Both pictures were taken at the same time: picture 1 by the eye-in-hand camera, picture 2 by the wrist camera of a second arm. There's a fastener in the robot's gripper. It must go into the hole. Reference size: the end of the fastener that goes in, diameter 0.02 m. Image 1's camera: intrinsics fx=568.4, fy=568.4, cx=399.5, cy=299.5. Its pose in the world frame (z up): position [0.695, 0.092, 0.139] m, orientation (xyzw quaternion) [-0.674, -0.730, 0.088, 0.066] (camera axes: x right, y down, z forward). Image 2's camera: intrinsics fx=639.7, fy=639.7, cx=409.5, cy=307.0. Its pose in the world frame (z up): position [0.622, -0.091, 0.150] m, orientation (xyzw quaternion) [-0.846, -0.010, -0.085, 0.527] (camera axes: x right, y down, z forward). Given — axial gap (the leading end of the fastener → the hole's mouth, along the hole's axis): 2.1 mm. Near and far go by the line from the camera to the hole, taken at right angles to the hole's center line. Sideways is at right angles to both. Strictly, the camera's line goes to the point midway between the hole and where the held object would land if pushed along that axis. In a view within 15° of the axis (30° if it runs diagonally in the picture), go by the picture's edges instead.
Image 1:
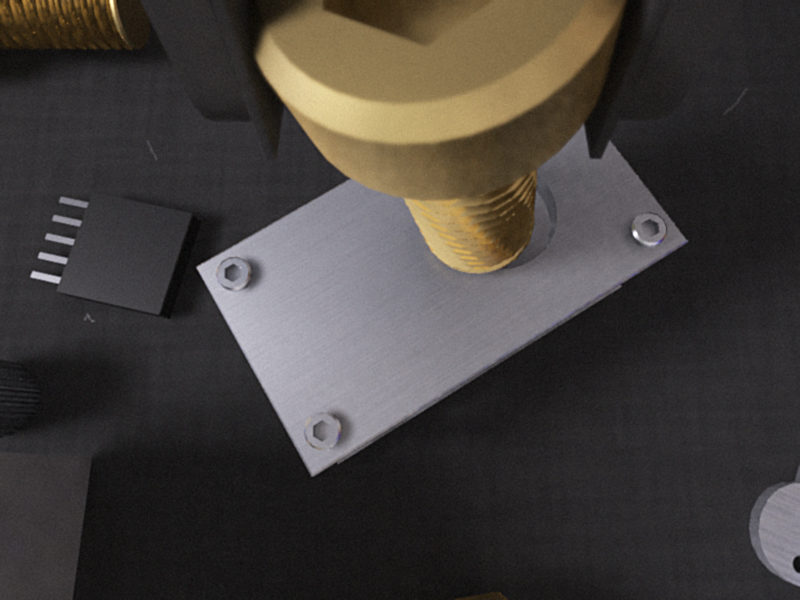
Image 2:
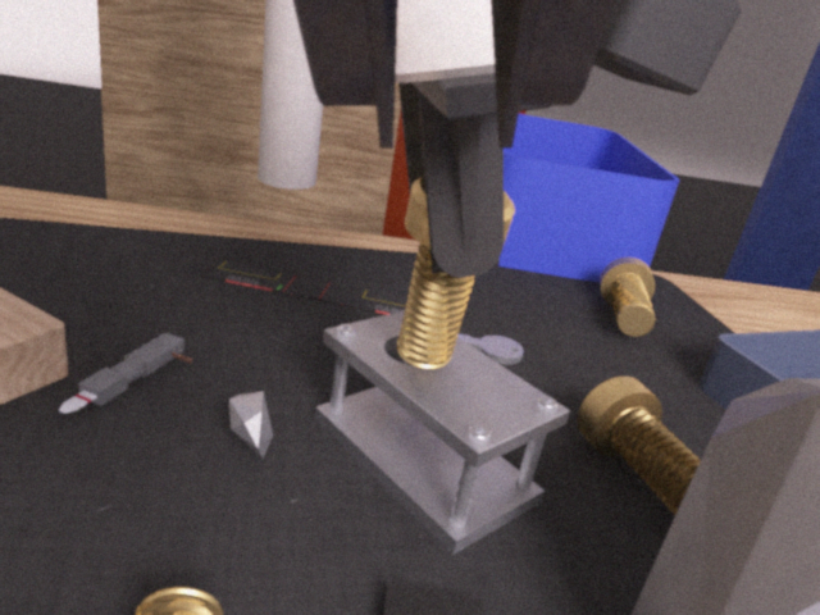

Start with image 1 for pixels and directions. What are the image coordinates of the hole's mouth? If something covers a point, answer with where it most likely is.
(498, 213)
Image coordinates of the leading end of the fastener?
(477, 222)
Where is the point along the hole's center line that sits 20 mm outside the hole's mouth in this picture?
(517, 163)
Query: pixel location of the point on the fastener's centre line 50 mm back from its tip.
(442, 42)
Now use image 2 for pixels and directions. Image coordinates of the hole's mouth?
(414, 350)
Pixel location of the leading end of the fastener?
(424, 351)
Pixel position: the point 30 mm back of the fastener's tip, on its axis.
(442, 280)
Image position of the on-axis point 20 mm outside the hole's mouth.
(423, 299)
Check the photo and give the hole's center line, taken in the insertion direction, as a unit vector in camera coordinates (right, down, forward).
[-0.15, 0.89, 0.43]
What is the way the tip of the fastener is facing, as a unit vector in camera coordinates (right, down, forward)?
[-0.18, 0.79, 0.58]
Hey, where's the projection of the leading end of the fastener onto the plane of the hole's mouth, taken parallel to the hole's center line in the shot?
(423, 356)
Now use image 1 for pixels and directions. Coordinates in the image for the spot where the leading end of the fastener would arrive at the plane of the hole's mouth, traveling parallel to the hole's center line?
(476, 226)
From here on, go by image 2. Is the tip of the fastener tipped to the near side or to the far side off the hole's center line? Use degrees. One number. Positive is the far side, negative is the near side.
10
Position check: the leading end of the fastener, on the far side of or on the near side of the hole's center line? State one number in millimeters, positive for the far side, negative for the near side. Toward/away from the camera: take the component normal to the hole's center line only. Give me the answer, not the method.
-3.2
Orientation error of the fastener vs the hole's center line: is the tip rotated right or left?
left
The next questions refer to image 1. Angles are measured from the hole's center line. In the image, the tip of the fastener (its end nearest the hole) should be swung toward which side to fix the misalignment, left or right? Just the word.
left
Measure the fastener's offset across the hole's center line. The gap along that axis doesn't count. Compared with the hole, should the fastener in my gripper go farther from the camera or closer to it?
It should go farther from the camera.
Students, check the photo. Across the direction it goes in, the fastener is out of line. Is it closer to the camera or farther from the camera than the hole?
Closer
